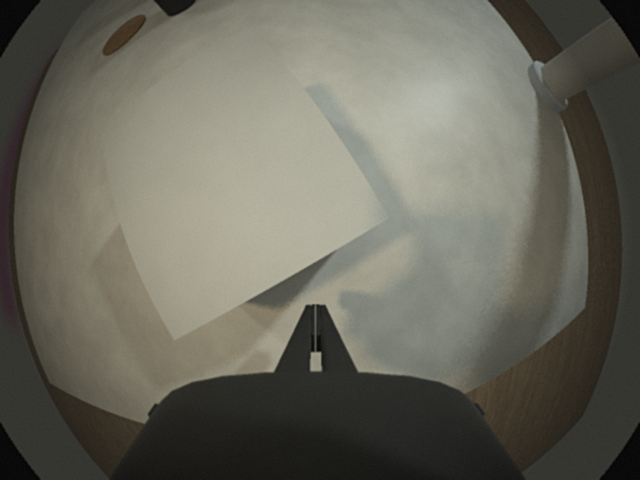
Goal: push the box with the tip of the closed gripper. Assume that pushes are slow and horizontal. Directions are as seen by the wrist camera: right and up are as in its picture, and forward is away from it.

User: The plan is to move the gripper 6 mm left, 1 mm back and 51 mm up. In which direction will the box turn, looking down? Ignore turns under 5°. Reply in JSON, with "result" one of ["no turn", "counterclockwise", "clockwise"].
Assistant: {"result": "counterclockwise"}

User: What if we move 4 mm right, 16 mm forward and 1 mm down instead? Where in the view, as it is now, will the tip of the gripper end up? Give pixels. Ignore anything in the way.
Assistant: (321, 305)
